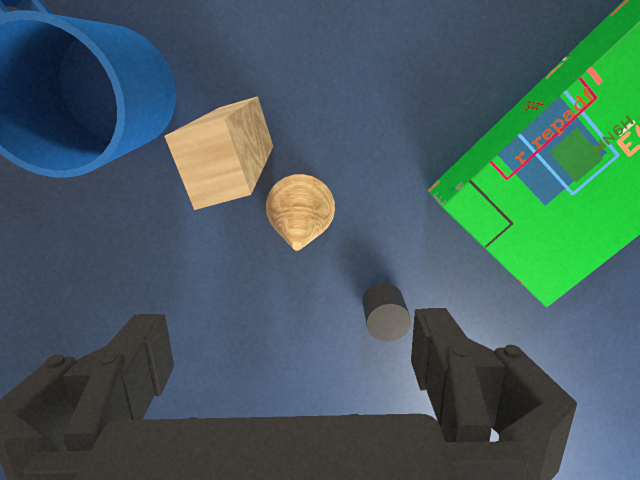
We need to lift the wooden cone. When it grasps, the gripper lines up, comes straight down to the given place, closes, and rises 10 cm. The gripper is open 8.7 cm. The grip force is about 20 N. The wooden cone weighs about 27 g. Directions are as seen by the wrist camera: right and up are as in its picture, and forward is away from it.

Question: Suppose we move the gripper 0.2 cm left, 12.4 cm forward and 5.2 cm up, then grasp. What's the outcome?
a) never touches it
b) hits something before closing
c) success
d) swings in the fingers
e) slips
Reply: c

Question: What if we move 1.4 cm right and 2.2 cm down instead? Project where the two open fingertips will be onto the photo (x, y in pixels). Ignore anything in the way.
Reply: (208, 400) and (450, 395)

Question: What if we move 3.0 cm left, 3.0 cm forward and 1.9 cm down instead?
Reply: (124, 367) and (327, 363)

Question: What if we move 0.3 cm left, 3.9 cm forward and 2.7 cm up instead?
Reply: (194, 259) and (387, 255)

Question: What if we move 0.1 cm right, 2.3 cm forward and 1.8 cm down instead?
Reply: (192, 370) and (403, 366)
